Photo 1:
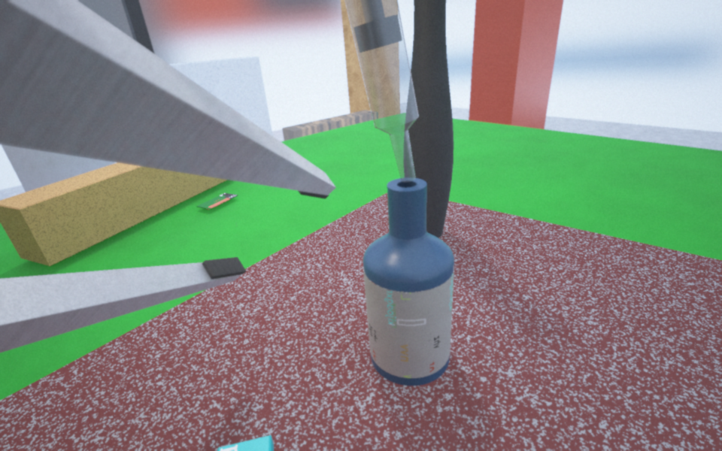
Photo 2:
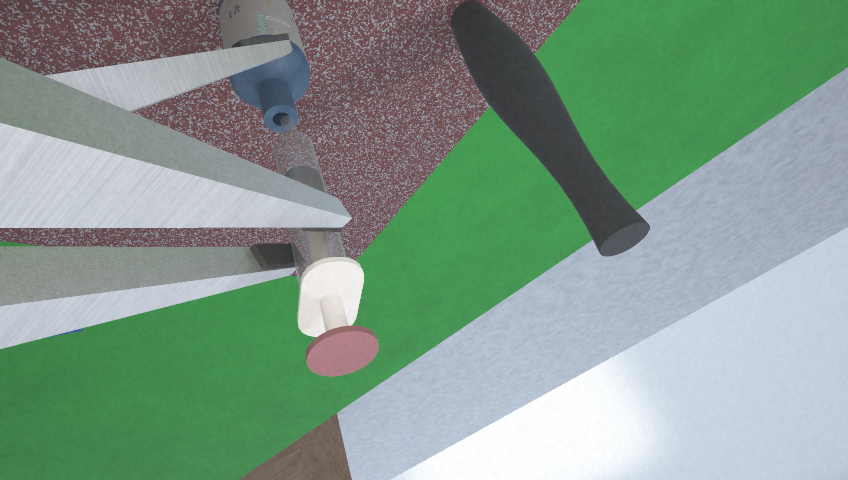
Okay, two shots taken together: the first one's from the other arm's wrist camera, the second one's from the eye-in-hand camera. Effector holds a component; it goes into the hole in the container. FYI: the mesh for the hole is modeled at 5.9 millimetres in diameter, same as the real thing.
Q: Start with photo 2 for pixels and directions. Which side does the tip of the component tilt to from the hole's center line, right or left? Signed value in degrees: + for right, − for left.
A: 0.4

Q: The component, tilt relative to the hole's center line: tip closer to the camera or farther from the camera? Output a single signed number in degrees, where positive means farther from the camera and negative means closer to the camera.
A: 10.3

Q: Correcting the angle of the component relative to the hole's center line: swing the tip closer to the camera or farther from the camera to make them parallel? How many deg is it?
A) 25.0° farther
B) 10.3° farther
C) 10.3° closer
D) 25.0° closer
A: C

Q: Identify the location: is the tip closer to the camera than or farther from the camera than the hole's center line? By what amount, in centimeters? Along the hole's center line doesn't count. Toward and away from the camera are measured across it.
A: Farther, 0.06 cm

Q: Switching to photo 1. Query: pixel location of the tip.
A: x=408, y=179

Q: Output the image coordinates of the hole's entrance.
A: x=406, y=184

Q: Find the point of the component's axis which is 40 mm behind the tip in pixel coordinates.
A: x=378, y=36

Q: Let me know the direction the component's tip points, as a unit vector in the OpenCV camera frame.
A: [0.25, 0.86, 0.44]

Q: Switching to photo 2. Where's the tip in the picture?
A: x=287, y=121

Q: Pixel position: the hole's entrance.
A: x=281, y=119

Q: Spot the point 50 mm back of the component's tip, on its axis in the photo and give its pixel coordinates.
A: x=307, y=207

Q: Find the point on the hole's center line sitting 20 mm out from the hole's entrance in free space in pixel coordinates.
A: x=290, y=157

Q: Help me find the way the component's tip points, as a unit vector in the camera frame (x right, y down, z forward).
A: [-0.31, -0.66, 0.69]

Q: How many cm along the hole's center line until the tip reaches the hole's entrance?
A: 0.09 cm

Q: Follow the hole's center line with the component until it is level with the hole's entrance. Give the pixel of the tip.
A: x=286, y=119

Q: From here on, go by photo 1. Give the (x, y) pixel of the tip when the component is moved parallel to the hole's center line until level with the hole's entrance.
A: x=408, y=182

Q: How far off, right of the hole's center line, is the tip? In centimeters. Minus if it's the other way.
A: 0.05

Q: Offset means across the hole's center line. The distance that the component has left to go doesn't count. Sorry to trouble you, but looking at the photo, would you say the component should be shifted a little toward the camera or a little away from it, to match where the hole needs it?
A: toward

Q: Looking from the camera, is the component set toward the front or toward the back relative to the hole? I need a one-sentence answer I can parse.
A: It is set toward the back.
